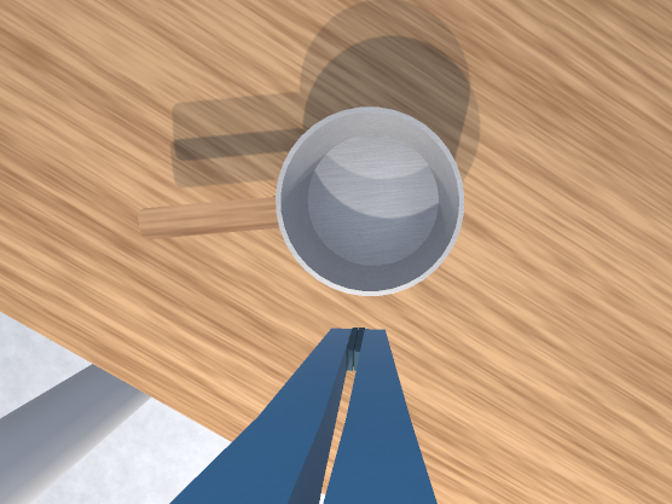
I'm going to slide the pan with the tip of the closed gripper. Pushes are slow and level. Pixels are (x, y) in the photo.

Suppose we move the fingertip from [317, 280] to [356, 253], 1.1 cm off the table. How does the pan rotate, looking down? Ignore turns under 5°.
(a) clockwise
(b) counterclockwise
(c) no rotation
b
